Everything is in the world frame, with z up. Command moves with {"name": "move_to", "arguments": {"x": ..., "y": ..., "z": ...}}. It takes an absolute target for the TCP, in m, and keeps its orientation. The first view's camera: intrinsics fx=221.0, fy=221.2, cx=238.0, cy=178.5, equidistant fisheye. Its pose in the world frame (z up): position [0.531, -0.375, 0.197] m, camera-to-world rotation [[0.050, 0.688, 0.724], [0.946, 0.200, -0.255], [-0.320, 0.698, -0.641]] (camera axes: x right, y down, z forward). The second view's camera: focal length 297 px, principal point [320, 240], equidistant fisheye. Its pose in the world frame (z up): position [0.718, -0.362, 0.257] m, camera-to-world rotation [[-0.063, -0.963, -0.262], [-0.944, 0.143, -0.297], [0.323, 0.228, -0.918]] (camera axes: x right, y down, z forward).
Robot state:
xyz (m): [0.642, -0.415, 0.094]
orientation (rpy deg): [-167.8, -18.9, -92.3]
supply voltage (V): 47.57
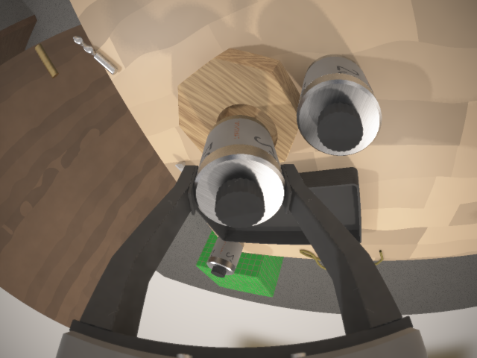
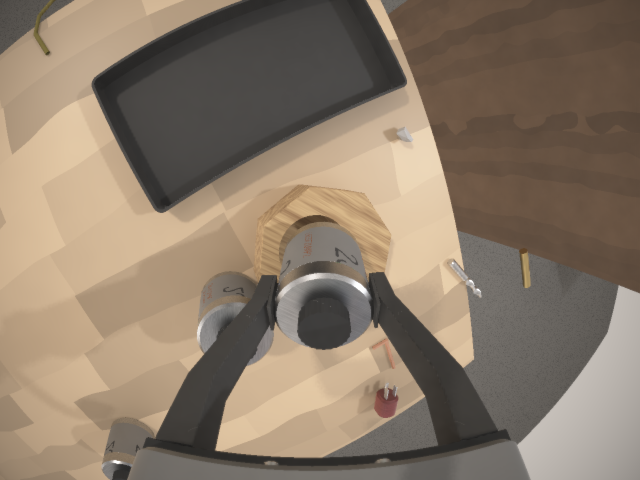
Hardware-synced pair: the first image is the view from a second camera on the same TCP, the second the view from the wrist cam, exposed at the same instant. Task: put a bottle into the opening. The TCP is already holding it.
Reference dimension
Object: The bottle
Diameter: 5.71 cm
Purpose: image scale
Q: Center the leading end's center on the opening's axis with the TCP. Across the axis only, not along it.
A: {"name": "move_to", "arguments": {"x": 0.641, "y": -0.415, "z": 0.094}}

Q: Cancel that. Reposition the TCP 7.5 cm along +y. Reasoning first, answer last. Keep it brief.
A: Now at [0.642, -0.415, 0.094]
Move by [0.000, 0.075, 0.000]
x: 0.642 + 0.000 = 0.642
y: -0.415 + 0.075 = -0.340
z: 0.094 + 0.000 = 0.094
Final answer: {"name": "move_to", "arguments": {"x": 0.642, "y": -0.340, "z": 0.094}}
